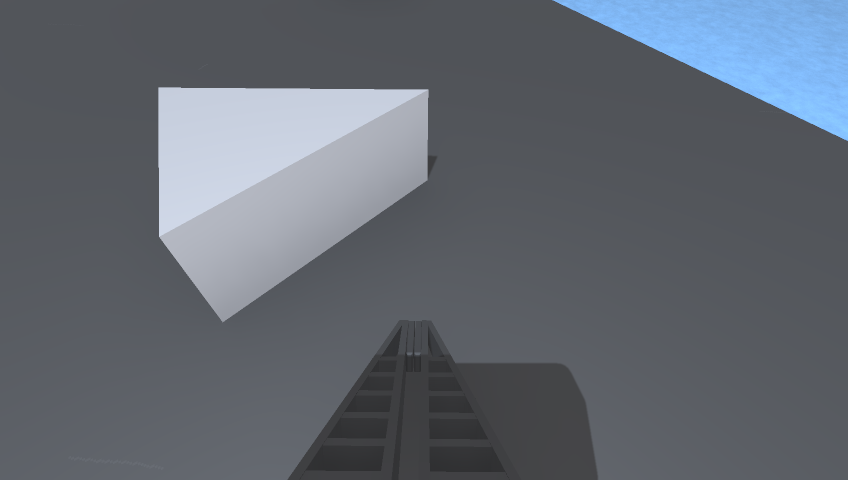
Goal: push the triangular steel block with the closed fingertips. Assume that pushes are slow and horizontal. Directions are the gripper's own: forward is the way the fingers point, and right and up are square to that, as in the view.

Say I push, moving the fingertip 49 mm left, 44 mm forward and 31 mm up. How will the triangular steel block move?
It slides along with almost no turn.
